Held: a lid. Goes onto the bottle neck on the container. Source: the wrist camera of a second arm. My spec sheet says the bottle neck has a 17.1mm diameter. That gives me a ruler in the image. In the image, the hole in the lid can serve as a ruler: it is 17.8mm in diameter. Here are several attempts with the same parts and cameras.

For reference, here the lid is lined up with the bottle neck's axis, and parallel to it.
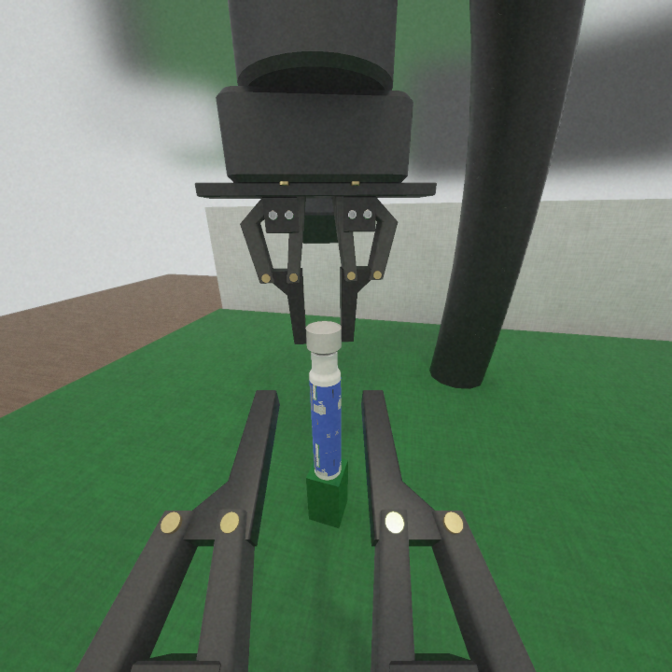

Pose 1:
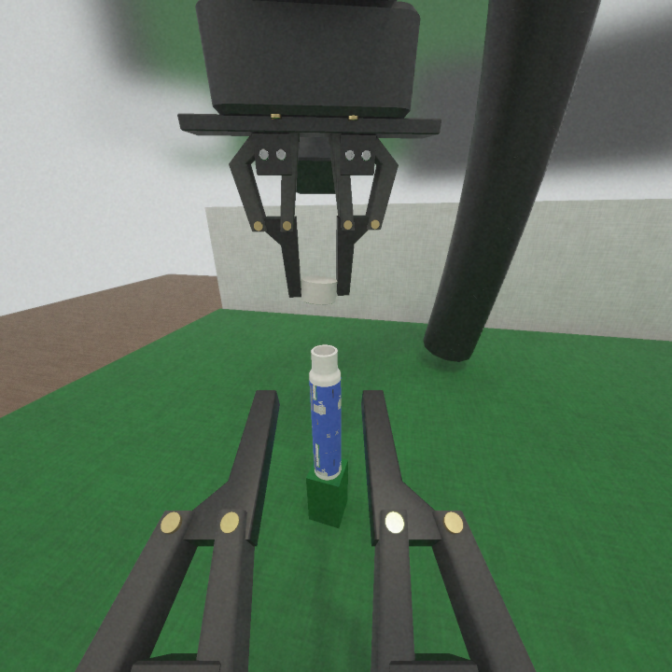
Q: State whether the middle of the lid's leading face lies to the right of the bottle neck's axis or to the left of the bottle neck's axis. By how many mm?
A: Left, 2.6 mm

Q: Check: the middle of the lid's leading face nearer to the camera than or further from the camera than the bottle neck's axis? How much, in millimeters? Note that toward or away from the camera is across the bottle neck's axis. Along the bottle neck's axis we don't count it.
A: Further, 10.0 mm

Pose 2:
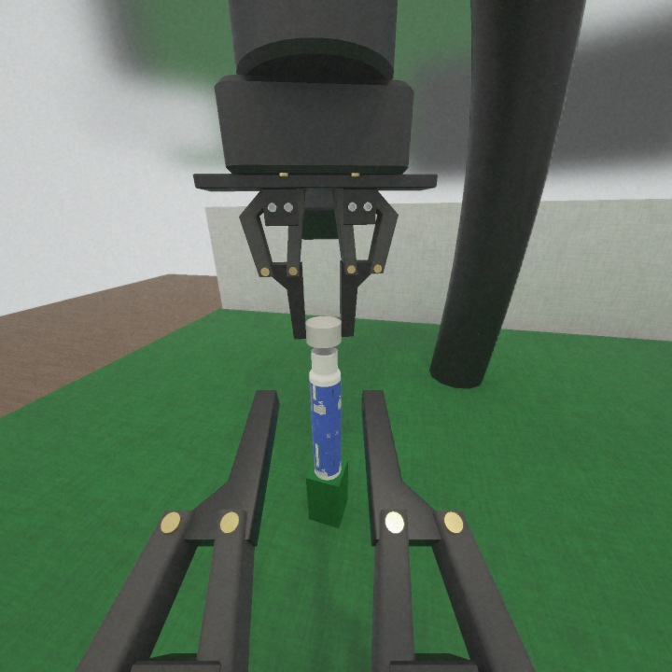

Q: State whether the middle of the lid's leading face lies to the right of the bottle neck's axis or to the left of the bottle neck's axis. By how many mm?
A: 0.0 mm

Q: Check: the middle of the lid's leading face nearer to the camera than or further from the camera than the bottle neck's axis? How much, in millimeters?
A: Nearer, 0.1 mm

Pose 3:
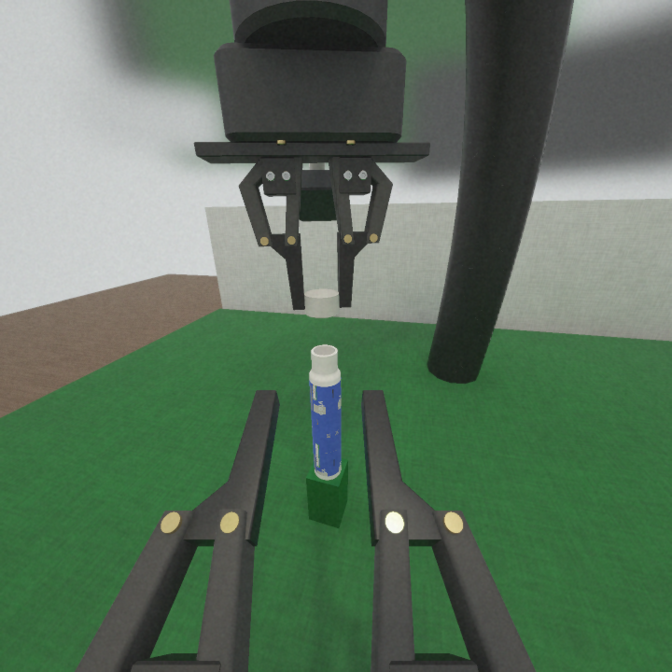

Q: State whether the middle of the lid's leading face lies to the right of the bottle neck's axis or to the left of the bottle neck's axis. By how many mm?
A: Left, 0.5 mm

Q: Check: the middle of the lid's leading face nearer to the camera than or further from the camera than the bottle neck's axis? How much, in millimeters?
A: Further, 11.8 mm

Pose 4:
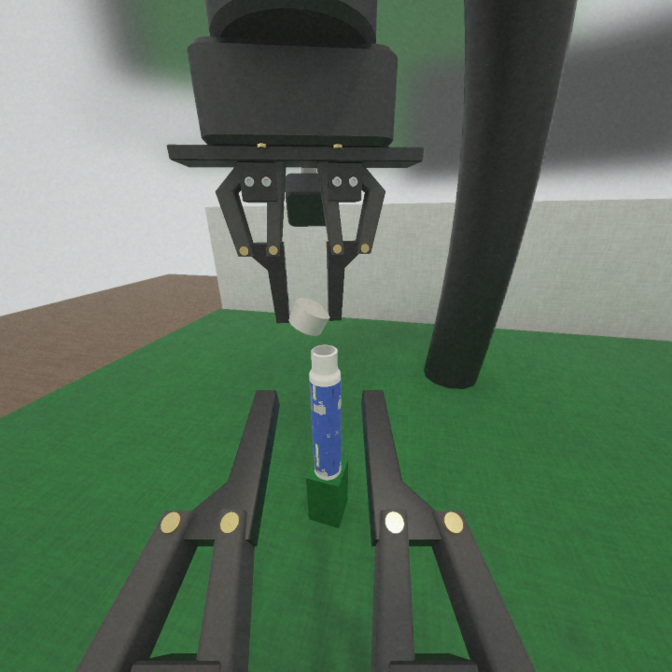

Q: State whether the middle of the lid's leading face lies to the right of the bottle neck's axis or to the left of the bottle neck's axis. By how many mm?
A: Left, 11.6 mm

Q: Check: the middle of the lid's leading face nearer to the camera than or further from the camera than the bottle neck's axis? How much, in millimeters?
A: Nearer, 0.3 mm

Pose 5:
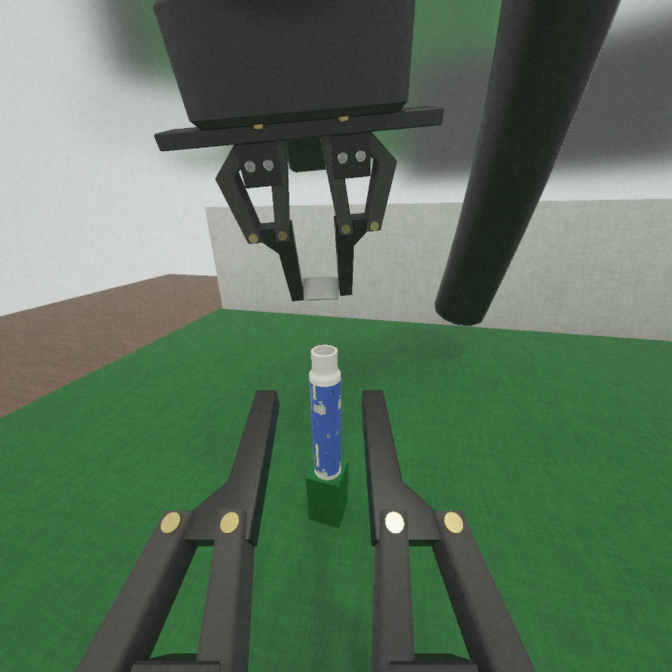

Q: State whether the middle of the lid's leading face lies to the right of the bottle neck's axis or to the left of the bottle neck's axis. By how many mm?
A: Left, 0.8 mm

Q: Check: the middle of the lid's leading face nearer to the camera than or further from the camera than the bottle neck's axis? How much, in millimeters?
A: Further, 8.2 mm

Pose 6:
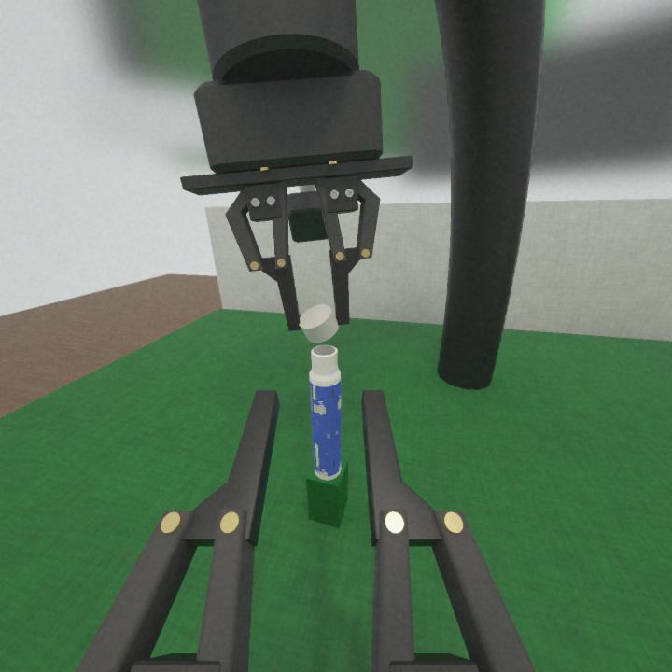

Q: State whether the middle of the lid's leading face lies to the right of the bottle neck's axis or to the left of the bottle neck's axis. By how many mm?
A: Left, 0.5 mm

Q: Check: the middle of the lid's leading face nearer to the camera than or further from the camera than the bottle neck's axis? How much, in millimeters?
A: Further, 6.1 mm

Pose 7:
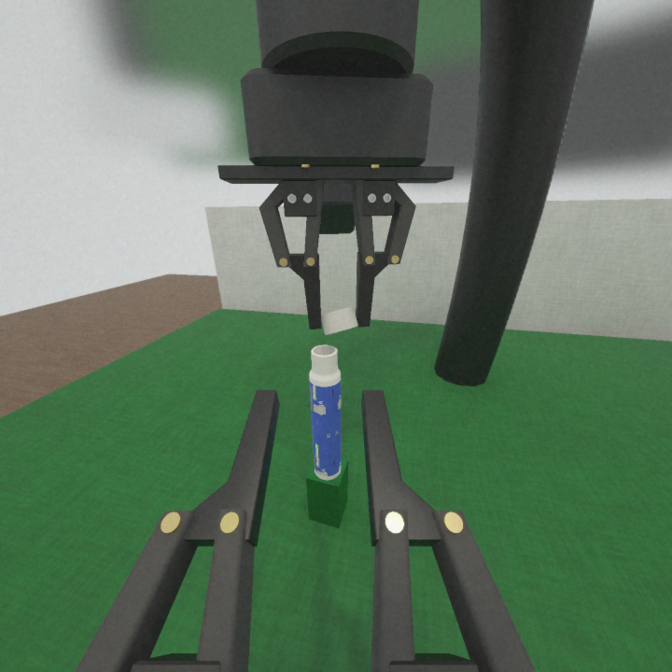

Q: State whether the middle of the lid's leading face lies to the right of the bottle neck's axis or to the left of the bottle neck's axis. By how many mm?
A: Right, 11.5 mm

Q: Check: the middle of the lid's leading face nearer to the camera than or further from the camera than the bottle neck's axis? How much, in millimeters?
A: Further, 4.6 mm
